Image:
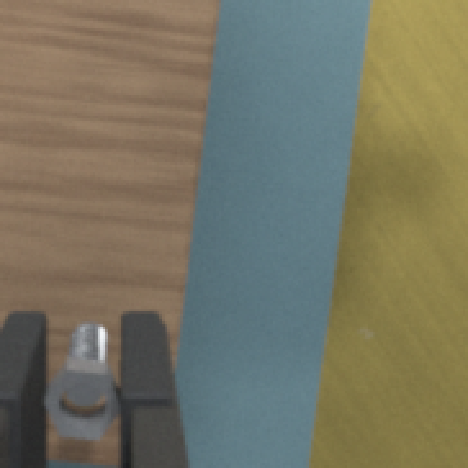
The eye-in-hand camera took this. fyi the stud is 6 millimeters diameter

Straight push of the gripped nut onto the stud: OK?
Yes. It's lined up and straight, so push it straight on.

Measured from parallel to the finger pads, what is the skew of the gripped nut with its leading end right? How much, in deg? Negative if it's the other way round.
0
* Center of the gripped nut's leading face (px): (84, 391)
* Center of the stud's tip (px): (84, 388)
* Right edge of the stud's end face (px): (104, 390)
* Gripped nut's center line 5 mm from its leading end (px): (82, 405)
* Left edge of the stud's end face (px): (64, 386)
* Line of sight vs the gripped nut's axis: 22°
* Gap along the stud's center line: 0 mm
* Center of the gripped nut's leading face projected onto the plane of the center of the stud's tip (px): (84, 390)
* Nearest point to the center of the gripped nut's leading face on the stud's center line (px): (84, 389)
